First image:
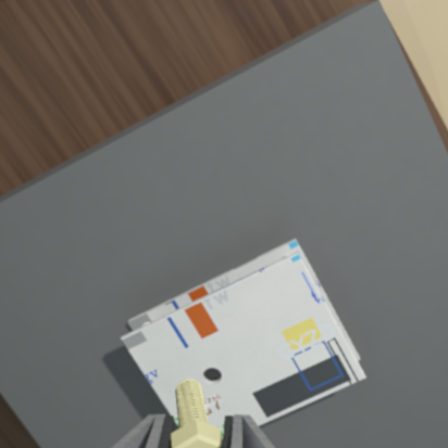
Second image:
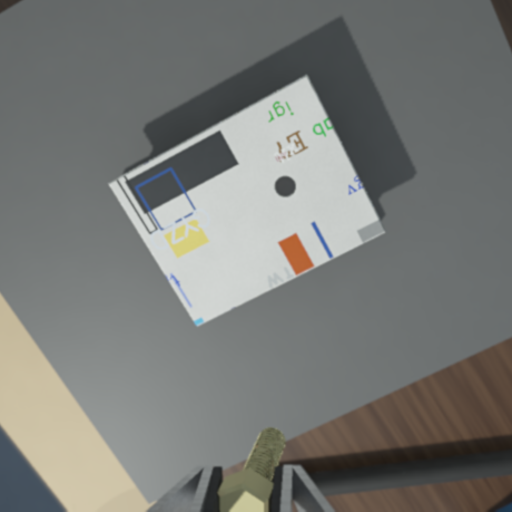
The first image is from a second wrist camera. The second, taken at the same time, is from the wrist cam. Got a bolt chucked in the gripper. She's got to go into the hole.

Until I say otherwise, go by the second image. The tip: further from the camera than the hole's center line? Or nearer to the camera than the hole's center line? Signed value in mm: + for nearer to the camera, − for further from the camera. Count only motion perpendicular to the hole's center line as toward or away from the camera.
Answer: -41
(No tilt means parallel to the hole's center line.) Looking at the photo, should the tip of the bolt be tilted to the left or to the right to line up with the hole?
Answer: To the left.
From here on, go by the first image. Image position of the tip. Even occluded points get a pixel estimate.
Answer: [188, 390]
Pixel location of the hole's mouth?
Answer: [212, 376]
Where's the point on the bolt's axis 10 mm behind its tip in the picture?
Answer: [192, 418]
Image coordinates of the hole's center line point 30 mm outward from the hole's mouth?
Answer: [205, 431]
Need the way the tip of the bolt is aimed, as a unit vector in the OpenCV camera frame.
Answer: [-0.19, -0.27, 0.94]
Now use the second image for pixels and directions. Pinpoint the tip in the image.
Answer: [272, 438]
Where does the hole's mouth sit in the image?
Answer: [285, 186]
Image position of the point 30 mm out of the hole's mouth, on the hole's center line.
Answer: [281, 208]
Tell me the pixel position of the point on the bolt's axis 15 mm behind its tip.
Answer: [253, 483]
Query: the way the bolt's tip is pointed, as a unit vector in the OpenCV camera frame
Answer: [0.19, -0.27, 0.95]
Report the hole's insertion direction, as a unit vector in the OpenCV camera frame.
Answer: [0.00, -0.27, 0.96]
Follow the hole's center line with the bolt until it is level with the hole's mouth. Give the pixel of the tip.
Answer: [284, 312]
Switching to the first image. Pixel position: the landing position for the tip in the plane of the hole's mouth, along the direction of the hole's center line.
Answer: [211, 266]
